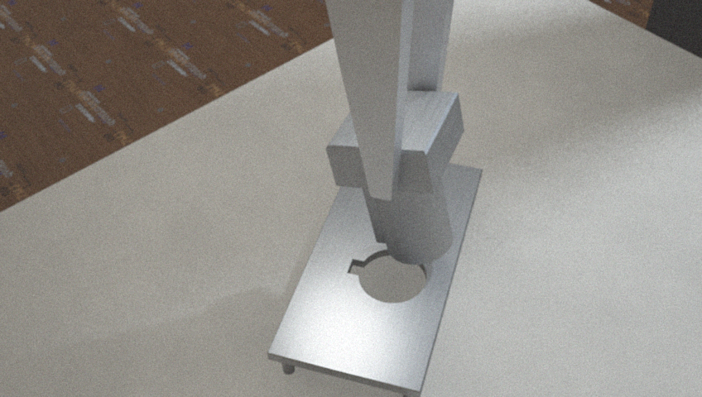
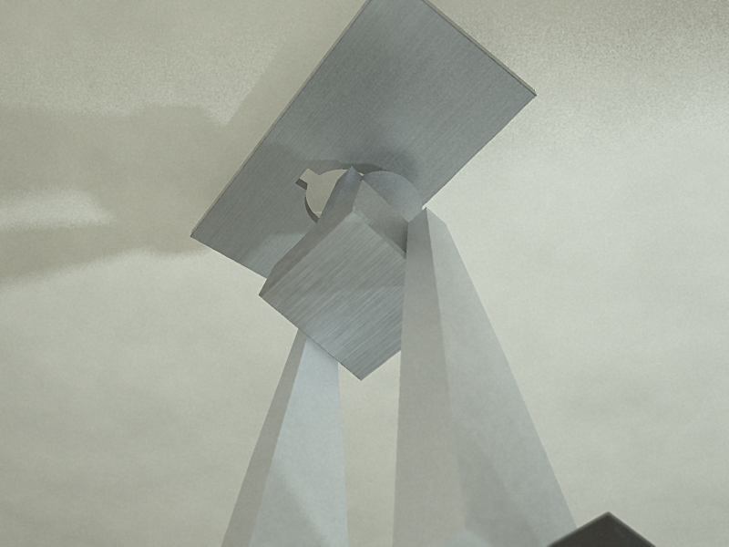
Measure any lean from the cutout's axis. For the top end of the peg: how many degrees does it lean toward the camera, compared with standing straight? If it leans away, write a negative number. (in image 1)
-7.8°
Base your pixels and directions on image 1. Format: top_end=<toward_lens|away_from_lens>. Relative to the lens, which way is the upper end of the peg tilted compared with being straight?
top_end=away_from_lens
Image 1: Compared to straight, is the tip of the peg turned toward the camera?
Yes
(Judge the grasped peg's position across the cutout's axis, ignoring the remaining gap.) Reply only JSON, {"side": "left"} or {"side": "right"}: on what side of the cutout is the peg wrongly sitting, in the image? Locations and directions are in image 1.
{"side": "right"}
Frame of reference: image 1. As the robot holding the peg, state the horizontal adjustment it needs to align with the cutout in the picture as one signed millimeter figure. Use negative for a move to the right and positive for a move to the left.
+11 mm
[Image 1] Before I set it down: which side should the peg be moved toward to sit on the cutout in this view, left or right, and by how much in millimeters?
Left, 11 millimeters
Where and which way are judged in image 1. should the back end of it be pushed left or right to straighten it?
right
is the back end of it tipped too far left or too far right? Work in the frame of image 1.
left
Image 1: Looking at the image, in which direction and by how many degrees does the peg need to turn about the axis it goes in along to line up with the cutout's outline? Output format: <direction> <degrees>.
counterclockwise 4.3
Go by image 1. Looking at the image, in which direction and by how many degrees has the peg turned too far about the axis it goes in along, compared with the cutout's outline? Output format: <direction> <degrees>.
clockwise 4.3
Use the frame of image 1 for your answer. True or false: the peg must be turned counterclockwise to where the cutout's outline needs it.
True
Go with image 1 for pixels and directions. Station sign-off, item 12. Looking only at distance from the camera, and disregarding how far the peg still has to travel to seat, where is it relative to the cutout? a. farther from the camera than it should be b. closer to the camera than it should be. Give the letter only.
a
